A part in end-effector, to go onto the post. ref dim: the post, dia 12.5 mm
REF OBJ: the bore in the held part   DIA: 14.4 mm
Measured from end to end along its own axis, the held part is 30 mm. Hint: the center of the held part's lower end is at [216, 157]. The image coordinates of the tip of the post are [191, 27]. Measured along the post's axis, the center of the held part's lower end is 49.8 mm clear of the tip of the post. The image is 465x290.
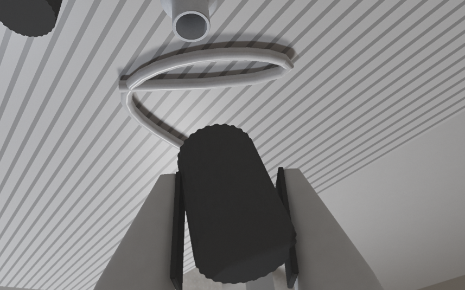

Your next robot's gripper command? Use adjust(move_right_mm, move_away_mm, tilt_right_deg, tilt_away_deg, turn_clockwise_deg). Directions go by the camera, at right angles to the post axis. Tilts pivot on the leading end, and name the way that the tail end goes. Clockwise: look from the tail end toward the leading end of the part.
adjust(-4.1, -3.1, -7, 19, 0)
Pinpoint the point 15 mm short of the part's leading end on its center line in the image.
[229, 197]
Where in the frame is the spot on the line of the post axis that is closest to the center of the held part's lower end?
[199, 151]
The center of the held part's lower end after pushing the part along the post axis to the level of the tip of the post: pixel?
[204, 34]
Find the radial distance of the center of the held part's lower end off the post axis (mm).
5 mm
